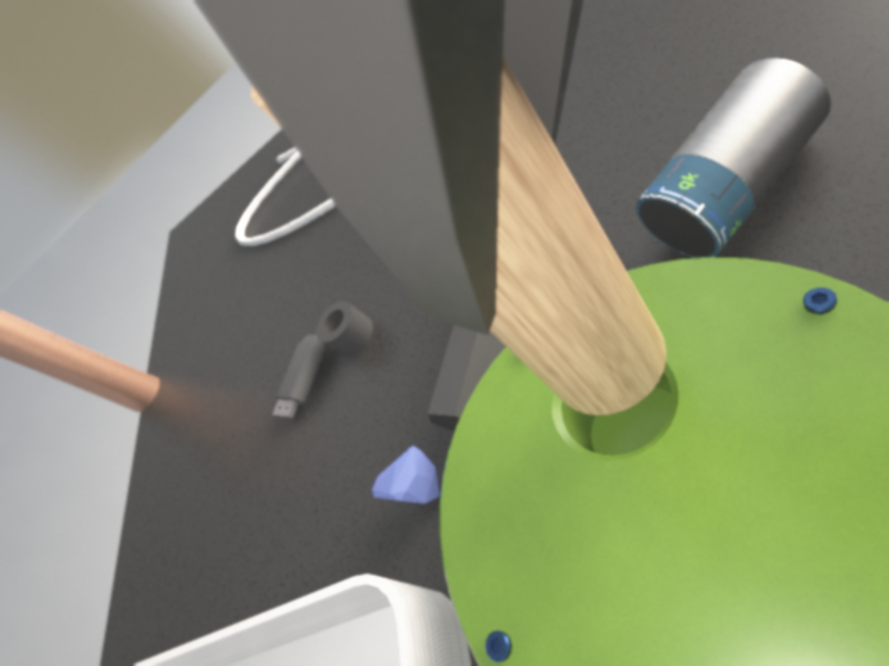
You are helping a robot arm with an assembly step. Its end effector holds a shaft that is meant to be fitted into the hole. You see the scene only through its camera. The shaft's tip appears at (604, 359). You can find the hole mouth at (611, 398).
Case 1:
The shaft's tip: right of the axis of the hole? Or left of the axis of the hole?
Right

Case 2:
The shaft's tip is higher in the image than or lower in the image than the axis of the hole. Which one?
Higher

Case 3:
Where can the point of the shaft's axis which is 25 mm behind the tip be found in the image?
(565, 309)

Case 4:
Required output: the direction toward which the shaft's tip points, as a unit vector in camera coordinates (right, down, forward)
[0.55, 0.47, 0.69]

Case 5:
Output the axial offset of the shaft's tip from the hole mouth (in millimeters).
16.0

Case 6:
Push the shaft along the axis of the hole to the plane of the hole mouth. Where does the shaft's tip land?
(624, 385)
